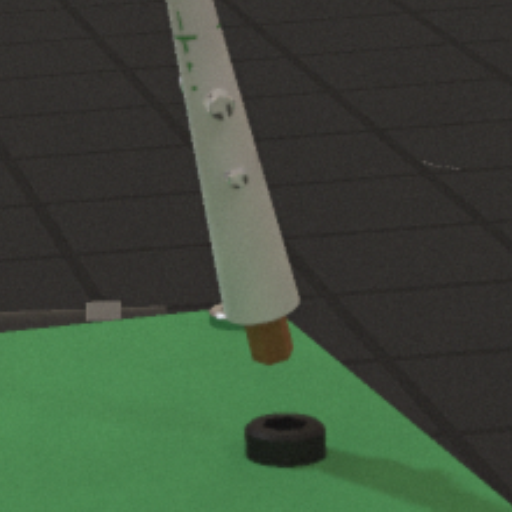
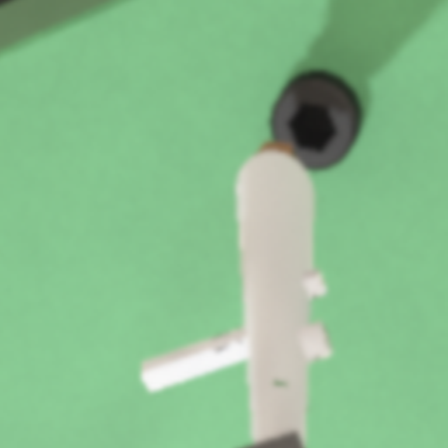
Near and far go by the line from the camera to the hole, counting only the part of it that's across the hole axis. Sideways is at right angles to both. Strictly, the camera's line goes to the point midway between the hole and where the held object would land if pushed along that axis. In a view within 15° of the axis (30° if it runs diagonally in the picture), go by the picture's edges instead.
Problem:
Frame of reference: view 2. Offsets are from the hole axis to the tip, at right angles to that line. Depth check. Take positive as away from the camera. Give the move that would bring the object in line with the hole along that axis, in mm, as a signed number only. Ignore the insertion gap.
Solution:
-1.6

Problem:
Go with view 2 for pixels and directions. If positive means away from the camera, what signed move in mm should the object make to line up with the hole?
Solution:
-1.6 mm

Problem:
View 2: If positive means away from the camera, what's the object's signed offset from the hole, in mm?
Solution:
+1.6 mm

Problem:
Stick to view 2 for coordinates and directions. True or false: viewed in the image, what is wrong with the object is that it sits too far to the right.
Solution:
False

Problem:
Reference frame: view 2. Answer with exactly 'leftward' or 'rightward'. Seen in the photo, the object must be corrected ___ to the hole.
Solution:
rightward

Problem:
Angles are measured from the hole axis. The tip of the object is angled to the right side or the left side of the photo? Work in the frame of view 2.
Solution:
It is angled to the left side.
